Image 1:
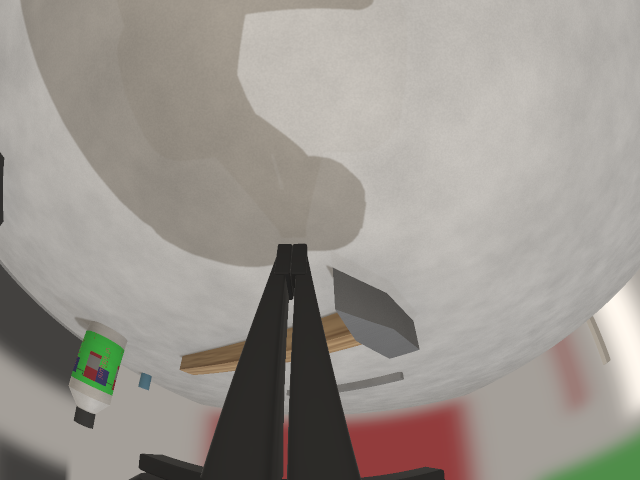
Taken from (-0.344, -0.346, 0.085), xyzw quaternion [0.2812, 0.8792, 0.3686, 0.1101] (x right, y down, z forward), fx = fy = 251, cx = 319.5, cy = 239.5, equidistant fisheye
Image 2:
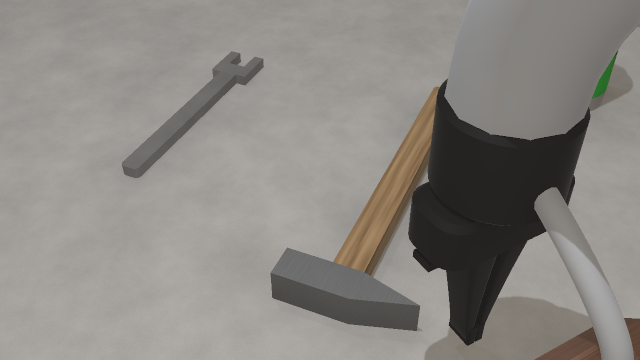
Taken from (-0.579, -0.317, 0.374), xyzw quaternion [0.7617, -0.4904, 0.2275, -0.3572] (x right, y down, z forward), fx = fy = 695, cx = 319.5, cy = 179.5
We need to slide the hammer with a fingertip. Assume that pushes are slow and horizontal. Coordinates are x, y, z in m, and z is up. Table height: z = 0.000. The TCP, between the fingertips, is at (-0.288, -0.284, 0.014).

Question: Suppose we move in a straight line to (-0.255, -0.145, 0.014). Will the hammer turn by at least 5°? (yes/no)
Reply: yes

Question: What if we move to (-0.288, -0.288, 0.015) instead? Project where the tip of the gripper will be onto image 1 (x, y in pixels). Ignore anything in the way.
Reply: (288, 255)

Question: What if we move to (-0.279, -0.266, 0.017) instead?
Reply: (303, 289)

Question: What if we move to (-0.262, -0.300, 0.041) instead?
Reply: (215, 312)

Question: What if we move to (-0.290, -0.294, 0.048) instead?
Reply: (274, 317)

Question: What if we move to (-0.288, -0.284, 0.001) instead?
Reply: (295, 237)
